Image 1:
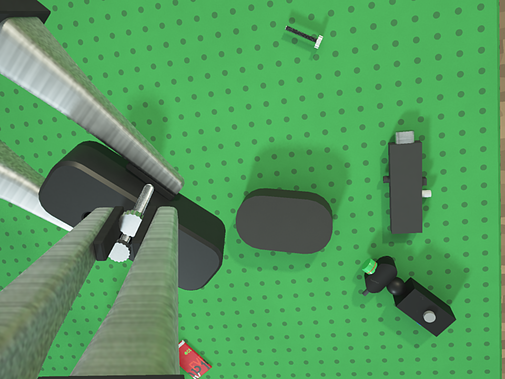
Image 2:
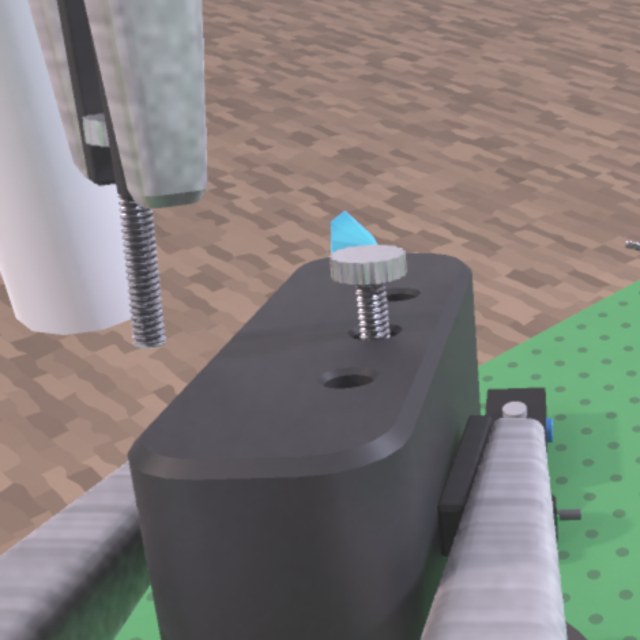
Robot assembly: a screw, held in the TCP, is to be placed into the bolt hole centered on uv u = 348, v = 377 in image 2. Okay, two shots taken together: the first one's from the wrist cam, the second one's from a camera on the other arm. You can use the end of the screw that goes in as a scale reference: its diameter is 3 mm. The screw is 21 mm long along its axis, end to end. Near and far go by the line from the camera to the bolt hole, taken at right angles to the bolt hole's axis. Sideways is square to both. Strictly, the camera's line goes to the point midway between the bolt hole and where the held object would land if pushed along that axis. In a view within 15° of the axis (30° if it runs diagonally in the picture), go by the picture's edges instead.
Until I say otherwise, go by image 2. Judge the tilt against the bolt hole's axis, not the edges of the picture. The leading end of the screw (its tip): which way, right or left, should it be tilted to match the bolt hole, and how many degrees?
Right, 3°

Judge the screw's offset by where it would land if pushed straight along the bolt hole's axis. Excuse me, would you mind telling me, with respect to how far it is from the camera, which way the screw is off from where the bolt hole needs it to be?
Too far from the camera

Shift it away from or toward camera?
Toward

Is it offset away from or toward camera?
Away

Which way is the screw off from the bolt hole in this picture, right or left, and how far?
Left, 16.6 mm

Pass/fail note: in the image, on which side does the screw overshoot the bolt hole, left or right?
Left
